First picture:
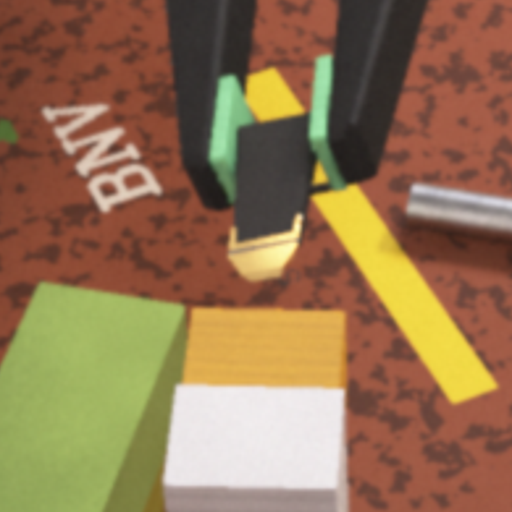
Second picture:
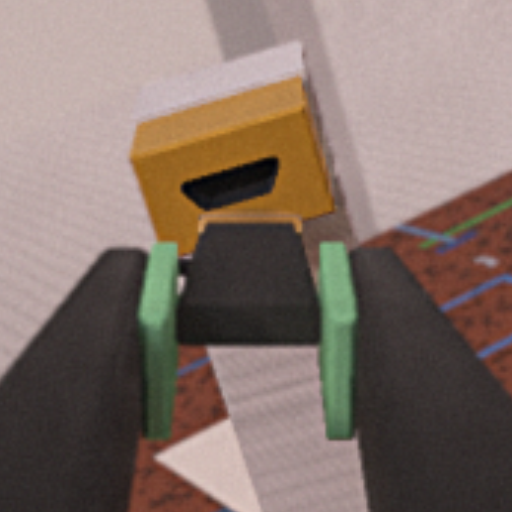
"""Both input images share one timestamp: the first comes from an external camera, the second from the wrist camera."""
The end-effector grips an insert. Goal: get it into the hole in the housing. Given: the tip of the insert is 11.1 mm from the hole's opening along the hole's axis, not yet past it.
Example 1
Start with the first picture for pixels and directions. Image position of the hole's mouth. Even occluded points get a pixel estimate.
(270, 340)

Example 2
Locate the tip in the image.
(263, 274)

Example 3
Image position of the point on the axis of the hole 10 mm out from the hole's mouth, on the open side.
(277, 280)

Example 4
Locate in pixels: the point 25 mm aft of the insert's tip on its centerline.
(279, 135)

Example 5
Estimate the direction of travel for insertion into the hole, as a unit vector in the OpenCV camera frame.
[-0.03, 0.71, -0.70]

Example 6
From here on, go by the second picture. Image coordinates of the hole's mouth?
(233, 185)

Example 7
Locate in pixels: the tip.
(250, 217)

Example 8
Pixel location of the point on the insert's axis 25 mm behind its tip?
(248, 318)

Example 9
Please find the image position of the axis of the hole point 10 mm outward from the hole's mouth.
(232, 217)

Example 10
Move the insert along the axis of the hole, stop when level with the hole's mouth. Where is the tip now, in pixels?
(250, 182)

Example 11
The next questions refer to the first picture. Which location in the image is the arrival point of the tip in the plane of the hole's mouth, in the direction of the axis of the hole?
(256, 341)

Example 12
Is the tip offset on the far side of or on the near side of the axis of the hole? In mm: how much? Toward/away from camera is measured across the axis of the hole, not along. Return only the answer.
0 mm

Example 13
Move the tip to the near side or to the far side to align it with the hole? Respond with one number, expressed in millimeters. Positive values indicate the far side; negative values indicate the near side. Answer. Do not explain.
0

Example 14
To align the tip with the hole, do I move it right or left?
right

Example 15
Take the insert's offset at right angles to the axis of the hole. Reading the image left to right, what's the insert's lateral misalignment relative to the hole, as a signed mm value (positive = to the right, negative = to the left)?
-2 mm

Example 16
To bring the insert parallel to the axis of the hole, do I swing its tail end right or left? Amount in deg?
0°

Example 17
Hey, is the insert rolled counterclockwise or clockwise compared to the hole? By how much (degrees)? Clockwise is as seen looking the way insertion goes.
clockwise, 17°
